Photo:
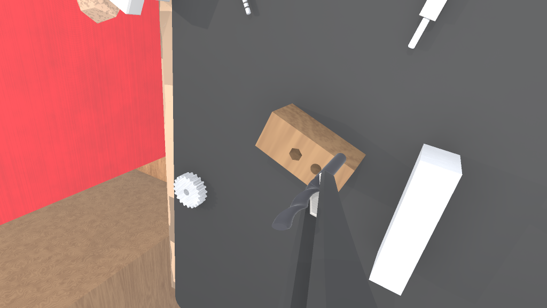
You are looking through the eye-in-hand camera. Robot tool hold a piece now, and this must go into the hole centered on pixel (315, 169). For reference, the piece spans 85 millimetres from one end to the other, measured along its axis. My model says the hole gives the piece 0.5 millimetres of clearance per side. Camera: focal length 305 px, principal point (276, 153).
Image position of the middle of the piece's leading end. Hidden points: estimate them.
(340, 157)
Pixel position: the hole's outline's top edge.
(316, 164)
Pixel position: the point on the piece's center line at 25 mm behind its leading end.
(328, 172)
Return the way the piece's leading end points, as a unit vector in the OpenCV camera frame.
[0.46, -0.31, 0.83]
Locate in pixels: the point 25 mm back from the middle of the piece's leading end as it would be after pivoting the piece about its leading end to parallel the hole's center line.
(328, 172)
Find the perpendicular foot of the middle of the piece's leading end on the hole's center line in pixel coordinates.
(310, 174)
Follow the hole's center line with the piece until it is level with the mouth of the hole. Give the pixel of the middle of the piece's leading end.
(345, 153)
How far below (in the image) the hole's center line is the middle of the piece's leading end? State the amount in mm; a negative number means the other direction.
-15
